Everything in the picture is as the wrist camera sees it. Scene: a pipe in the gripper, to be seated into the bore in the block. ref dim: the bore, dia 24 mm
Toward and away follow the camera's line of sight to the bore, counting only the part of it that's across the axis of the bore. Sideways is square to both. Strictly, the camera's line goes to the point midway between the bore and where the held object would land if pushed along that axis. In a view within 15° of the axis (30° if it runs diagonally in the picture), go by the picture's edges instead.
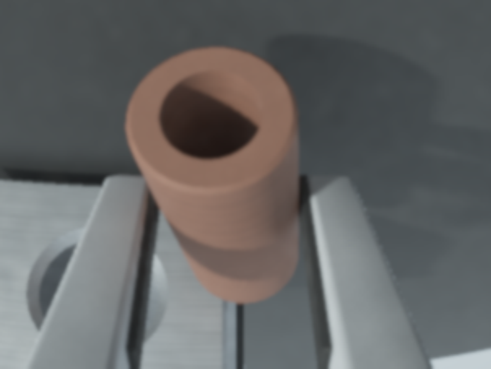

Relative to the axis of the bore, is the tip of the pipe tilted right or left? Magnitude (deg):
1° right

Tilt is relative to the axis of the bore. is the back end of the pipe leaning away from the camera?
yes

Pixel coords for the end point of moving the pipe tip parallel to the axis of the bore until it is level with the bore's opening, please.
x=244, y=257

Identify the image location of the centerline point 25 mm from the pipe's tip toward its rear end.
x=232, y=207

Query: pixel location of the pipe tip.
x=244, y=252

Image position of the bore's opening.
x=95, y=292

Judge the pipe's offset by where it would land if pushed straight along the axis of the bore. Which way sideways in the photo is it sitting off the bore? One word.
right

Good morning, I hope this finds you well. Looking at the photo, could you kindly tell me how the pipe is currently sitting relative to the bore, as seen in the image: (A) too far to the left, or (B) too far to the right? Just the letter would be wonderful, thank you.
B
